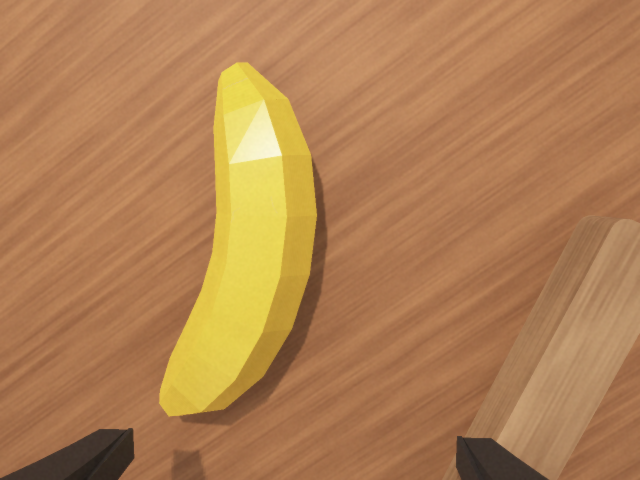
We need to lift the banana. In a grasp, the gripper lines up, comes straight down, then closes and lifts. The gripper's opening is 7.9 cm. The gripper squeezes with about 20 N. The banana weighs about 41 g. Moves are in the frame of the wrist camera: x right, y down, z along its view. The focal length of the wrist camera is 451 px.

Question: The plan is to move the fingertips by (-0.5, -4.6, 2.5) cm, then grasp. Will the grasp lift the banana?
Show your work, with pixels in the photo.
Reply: Open fingertips: (150, 253) and (413, 256)
Their height above the table: 0.5 cm
Way in: clear.
The fingers overlap it by 2.0 cm from their tips.
Width at the pads: 2.9 cm
Once gripped, the pads press on it about 10° from head-on.
Weight: about 41 g
Center of mass: (245, 259), 0.4 cm horizontally from the middle of where it's gripped
The pads can hold that.
Answer: Yes

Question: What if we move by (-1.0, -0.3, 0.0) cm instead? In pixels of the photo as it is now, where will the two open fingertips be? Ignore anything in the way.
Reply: (92, 431) and (413, 439)

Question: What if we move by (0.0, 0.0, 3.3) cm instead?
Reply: (176, 397) and (424, 402)

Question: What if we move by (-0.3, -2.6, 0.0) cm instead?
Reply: (120, 338) and (441, 344)

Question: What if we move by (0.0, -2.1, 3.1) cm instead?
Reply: (175, 331) and (425, 335)

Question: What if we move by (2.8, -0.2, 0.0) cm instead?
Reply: (246, 436) and (570, 444)
